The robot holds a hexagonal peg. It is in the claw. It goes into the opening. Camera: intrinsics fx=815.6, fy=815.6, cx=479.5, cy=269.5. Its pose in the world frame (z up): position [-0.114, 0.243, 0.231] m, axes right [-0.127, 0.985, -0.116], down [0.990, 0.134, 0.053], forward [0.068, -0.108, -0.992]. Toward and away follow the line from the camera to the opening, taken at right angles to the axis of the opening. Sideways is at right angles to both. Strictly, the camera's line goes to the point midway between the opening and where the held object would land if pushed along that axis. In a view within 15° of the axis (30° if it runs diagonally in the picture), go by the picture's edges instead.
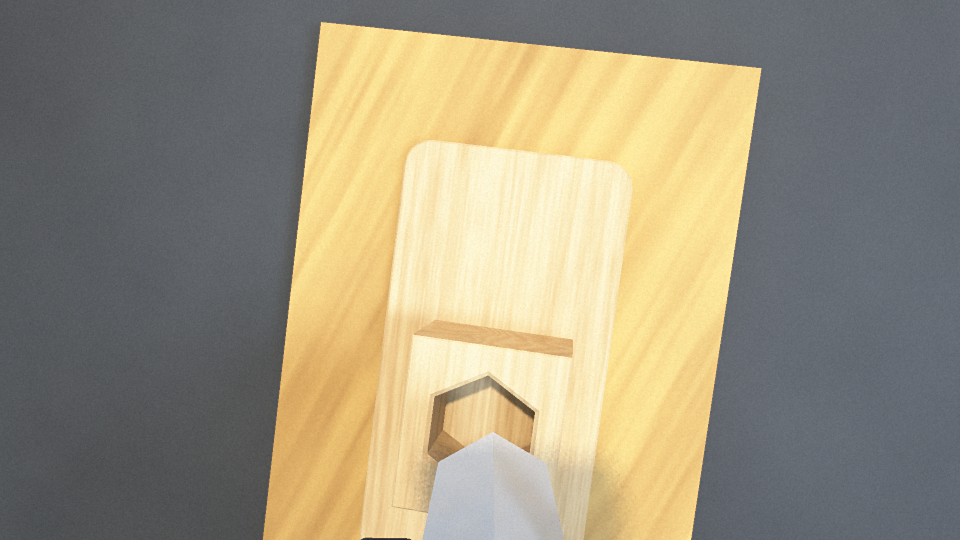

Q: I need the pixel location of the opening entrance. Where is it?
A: [480, 434]
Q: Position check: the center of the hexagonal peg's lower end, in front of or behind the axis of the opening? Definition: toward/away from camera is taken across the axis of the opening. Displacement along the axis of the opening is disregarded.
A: behind
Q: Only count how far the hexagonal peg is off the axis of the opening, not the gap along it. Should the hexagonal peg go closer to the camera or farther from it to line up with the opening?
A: Closer
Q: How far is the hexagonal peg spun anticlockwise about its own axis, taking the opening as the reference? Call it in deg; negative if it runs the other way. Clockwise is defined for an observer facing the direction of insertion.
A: 7
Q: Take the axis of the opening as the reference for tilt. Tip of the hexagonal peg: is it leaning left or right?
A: Left.
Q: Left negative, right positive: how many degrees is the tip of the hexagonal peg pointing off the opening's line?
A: -6°
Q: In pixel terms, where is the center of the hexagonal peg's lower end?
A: [492, 493]
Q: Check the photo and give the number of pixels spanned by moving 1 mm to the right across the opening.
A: 4.4
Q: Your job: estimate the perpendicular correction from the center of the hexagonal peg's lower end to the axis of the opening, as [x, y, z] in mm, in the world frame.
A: [-4.9, -5.9, 0.0]
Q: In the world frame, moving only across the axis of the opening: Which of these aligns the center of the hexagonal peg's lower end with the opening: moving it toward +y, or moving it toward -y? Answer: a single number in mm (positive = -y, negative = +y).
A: 5.9
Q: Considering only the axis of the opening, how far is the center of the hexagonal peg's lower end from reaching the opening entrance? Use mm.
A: 24.1 mm
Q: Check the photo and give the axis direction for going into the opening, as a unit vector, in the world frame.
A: [0.00, 0.00, -1.00]
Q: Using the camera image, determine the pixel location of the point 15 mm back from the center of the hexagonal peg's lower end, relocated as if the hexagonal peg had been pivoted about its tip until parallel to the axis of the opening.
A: [483, 520]
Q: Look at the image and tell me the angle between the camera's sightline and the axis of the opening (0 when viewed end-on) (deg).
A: 16
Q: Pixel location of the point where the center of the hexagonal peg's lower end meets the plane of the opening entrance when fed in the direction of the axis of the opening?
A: [502, 459]
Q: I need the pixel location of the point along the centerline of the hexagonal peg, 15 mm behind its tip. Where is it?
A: [492, 521]
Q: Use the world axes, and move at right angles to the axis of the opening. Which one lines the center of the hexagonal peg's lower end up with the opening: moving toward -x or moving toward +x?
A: -x
